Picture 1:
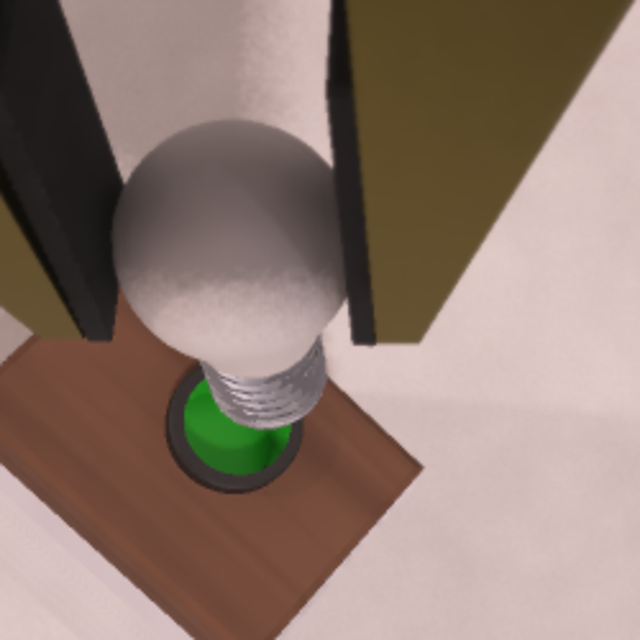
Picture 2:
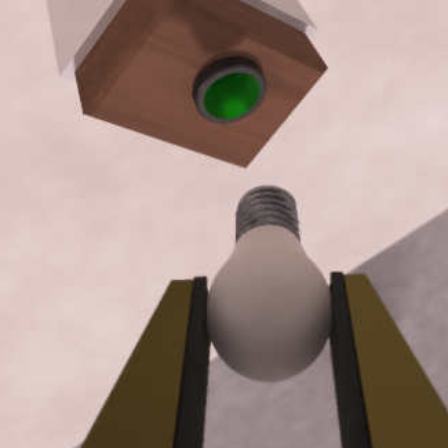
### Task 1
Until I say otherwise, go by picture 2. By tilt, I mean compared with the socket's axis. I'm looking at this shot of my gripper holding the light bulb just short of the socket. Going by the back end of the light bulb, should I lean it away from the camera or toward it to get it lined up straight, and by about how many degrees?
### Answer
Away from the camera, 17°
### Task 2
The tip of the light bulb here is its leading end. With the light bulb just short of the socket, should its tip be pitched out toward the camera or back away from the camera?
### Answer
Out toward the camera
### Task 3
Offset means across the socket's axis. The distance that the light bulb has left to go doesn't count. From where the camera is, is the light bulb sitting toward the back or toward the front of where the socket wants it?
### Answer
back
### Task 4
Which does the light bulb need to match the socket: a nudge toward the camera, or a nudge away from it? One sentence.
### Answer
It needs a nudge toward the camera.
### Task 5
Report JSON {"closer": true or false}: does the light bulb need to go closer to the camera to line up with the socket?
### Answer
{"closer": true}
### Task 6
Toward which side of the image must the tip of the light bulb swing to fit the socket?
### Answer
Left
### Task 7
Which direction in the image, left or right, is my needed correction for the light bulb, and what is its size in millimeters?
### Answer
Right, 3.0 mm
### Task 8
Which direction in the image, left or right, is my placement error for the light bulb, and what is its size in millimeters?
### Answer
Left, 3.0 mm
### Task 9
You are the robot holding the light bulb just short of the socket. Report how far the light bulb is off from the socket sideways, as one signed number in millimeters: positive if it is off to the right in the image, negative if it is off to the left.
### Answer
-3.0 mm
